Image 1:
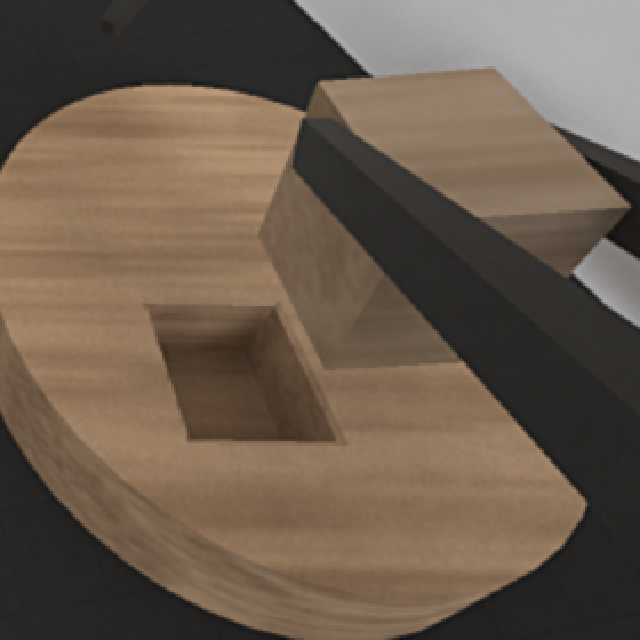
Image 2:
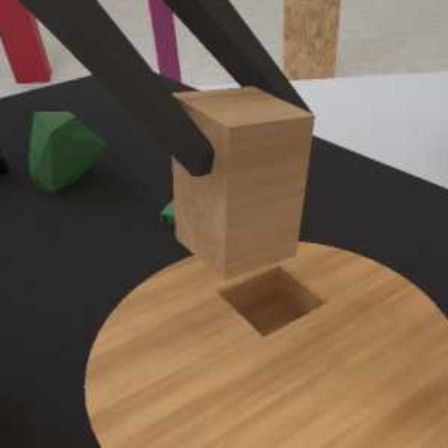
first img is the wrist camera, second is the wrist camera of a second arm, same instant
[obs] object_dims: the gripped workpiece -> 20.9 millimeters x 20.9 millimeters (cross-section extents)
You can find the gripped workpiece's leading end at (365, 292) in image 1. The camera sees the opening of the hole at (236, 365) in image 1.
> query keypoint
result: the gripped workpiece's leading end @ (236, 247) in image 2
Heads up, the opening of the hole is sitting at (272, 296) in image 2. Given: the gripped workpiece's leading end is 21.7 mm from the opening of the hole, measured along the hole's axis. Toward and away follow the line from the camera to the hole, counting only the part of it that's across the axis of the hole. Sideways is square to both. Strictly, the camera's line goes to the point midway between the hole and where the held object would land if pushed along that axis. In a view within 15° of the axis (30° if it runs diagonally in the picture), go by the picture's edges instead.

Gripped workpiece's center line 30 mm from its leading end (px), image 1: (448, 155)
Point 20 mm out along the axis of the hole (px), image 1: (282, 297)
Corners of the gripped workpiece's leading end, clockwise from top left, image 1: (257, 235), (400, 225), (492, 361), (325, 370)
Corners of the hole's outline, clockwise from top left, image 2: (218, 291), (279, 263), (326, 301), (264, 335)
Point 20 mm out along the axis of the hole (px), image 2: (272, 238)
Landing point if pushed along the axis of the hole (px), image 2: (240, 312)
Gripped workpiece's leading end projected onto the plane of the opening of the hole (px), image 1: (305, 367)
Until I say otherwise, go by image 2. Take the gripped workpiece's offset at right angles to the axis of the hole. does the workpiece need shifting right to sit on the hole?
yes
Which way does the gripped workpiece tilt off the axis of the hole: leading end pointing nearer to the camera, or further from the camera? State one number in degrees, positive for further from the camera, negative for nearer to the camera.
-4.6
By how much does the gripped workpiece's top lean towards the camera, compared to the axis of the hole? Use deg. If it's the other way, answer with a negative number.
-4.6
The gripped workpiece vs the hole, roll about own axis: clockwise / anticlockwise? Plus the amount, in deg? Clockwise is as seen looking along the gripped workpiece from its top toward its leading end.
Anticlockwise, 1.0 degrees
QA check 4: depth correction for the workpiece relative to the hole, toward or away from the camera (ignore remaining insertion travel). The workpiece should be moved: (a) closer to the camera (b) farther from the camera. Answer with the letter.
b
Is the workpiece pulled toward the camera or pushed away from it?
pulled
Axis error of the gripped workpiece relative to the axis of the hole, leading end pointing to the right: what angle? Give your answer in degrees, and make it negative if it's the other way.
-5.3
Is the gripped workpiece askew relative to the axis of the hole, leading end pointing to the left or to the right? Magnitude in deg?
Left, 5.3 degrees
